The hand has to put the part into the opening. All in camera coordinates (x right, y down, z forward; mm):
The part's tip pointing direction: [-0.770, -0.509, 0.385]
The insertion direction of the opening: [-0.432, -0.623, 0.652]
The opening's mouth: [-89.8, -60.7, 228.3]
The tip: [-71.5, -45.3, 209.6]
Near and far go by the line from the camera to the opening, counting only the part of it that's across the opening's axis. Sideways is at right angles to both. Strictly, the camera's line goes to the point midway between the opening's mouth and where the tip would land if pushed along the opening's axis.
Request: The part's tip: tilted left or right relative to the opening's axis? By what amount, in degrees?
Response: 24 degrees left
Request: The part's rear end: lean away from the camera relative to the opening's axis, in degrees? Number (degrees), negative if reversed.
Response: 9
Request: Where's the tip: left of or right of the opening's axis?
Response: right
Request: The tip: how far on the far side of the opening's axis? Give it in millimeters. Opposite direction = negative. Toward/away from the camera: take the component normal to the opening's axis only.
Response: -1.2
